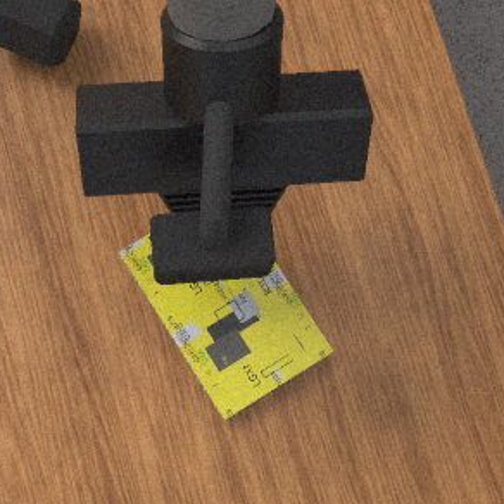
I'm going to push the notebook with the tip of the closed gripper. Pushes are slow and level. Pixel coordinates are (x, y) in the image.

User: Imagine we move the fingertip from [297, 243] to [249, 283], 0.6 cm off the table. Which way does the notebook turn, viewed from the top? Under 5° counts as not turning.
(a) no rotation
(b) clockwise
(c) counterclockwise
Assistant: a
